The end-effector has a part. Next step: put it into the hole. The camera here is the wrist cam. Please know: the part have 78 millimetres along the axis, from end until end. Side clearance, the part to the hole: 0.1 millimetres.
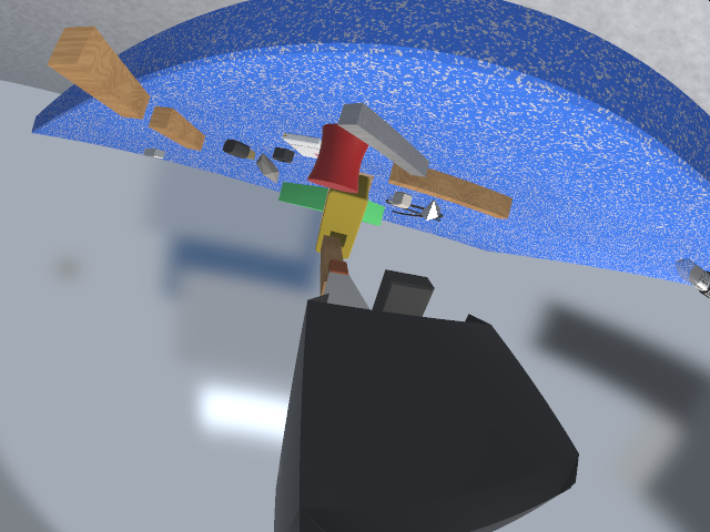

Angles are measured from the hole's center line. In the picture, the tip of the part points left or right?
left

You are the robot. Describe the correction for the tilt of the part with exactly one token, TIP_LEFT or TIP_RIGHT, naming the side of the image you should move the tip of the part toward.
TIP_RIGHT

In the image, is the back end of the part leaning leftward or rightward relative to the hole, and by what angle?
Rightward, 7°

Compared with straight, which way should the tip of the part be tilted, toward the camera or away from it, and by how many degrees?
Toward the camera, 20°

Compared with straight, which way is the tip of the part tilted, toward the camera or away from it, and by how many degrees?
Away from the camera, 20°

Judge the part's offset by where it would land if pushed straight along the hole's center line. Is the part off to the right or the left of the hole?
It's off to the left.

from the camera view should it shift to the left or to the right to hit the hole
to the right

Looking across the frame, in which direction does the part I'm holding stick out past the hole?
To the left.

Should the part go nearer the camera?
Yes

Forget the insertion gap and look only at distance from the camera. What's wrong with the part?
Too far from the camera.
